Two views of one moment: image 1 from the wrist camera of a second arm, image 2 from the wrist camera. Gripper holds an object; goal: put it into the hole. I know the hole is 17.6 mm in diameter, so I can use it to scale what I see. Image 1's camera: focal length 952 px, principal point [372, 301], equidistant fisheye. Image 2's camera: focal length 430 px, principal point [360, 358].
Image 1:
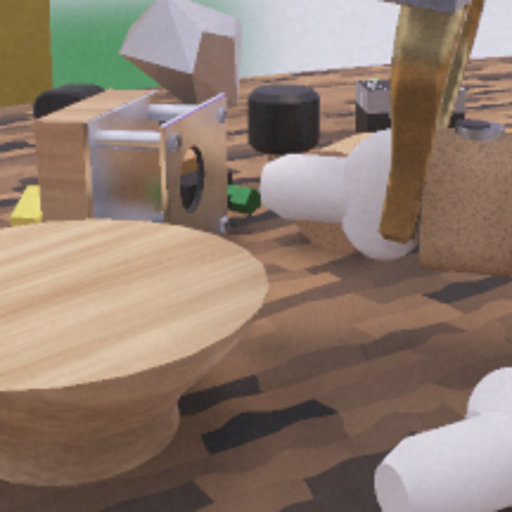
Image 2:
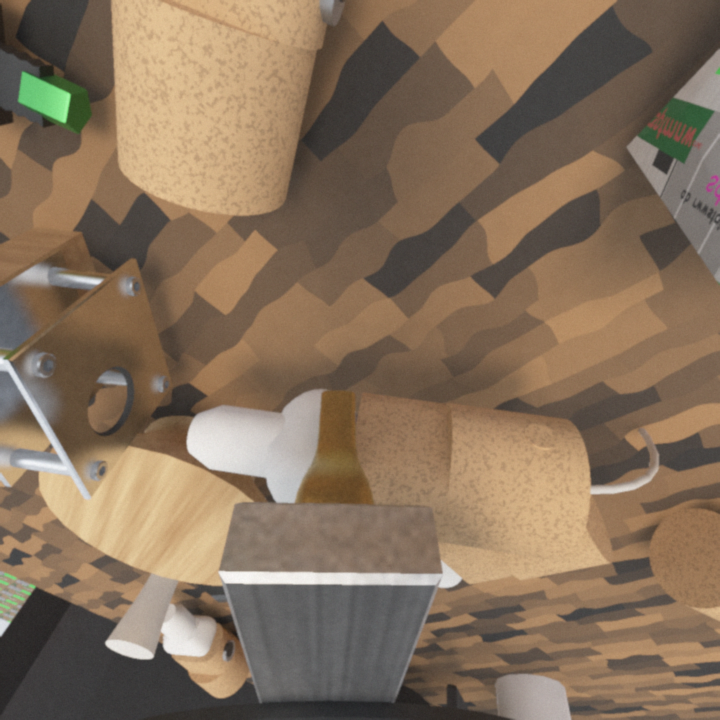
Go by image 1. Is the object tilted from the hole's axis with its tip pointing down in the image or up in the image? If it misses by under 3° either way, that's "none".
none

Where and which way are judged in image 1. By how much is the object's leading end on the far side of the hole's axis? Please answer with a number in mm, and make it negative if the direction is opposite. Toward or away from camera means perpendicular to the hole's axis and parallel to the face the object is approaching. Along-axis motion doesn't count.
-6.3

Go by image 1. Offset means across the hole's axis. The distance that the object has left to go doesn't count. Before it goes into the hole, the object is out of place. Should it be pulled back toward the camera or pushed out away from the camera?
Pushed out
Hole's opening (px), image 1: [192, 179]
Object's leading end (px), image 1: [266, 184]
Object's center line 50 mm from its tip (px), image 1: [452, 199]
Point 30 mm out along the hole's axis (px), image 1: [295, 186]
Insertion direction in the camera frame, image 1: [-0.98, -0.10, 0.17]
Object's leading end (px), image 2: [197, 433]
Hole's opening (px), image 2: [112, 401]
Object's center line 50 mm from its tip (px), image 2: [378, 460]
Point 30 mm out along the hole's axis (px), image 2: [219, 416]
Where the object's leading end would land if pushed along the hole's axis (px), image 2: [115, 421]
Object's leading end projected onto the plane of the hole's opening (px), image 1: [184, 179]
